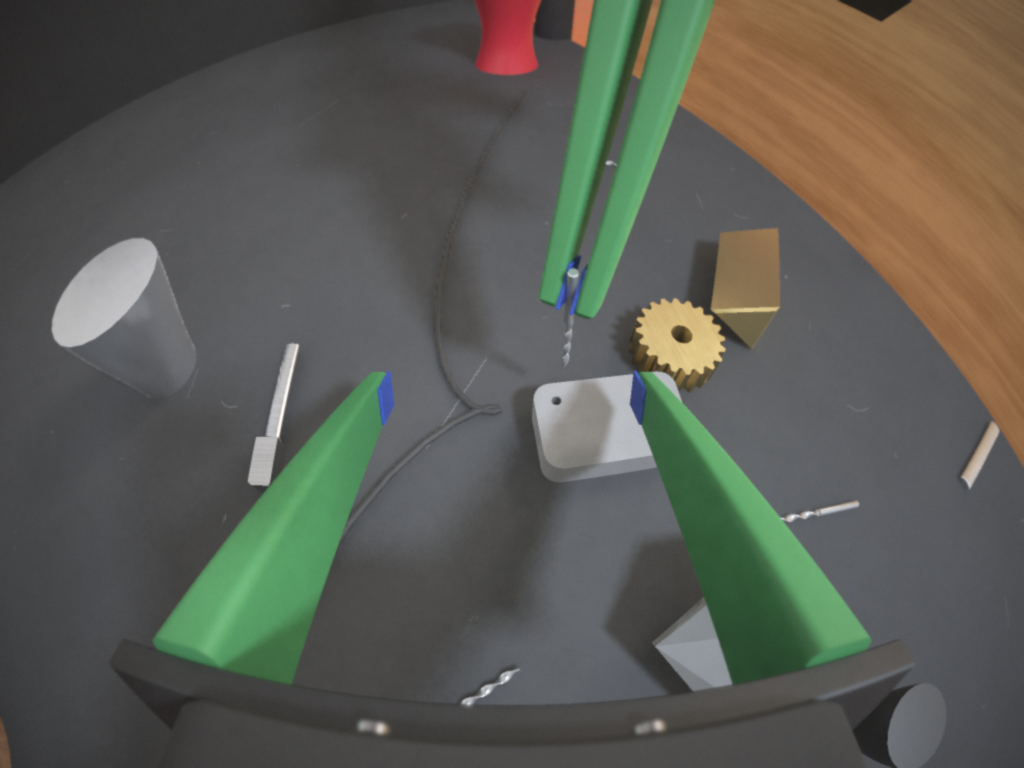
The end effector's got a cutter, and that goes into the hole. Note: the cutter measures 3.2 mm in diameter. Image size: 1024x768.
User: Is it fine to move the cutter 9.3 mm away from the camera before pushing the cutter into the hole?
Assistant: Not yet. That move goes the wrong way. Swing the cutter's upper end 2 degrees right and 6 degrees away from the camera, pivoting on its lower end. Shift the cutter 9.3 mm towards the camera. Then guide it straight in.
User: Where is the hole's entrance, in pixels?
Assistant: (556, 400)
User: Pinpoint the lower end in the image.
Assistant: (564, 363)
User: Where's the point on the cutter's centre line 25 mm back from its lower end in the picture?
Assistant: (567, 327)
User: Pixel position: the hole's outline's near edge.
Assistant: (555, 404)
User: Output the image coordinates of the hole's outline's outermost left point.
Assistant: (551, 399)
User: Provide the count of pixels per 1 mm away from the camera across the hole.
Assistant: 2.3
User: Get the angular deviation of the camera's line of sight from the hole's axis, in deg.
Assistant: 30
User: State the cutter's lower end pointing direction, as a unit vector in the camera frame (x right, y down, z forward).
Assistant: [0.05, 0.44, 0.90]
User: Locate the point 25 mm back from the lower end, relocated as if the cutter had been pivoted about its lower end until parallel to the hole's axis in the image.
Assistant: (572, 321)
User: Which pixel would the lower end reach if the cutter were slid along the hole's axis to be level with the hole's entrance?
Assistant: (561, 380)
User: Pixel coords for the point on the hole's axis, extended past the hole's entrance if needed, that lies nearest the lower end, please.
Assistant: (559, 384)
